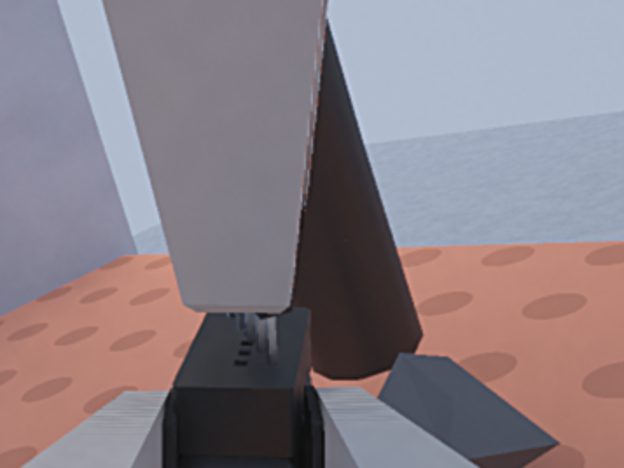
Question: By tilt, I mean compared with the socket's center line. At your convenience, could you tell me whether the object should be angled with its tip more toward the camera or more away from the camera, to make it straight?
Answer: Toward
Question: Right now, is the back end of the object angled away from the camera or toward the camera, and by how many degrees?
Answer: Toward the camera, 10 degrees
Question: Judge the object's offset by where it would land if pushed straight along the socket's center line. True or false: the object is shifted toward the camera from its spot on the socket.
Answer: True
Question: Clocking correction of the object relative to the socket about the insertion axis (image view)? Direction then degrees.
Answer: CW 30 deg
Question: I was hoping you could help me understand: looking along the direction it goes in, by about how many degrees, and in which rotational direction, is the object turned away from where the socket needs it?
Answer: 30° counterclockwise
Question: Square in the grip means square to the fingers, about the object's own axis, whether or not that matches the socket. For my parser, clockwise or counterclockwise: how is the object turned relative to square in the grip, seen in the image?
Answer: counterclockwise
